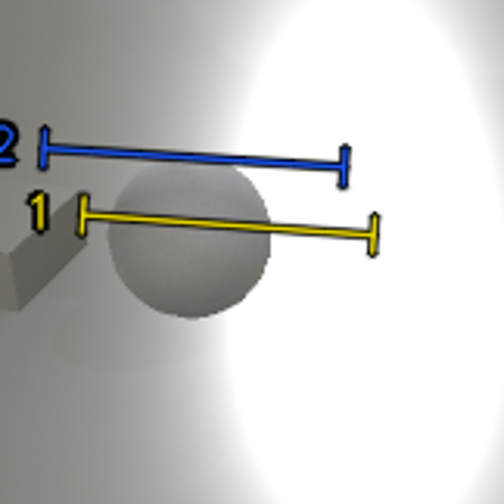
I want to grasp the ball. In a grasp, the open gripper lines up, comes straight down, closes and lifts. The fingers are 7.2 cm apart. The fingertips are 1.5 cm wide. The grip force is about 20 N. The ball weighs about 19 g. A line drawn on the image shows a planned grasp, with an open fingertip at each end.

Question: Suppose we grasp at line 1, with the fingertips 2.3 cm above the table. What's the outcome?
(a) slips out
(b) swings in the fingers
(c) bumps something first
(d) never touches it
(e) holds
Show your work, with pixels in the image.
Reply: Open fingertips: [83, 215] and [373, 235]
Way in: clear.
The fingers overlap it by 1.7 cm from their tips.
Width at the pads: 3.8 cm
Once gripped, the pads press on it about 10° from head-on.
Weight: about 19 g
Center of mass: [190, 236], 0.1 cm horizontally from the middle of where it's gripped
The pads can hold that.
Answer: e
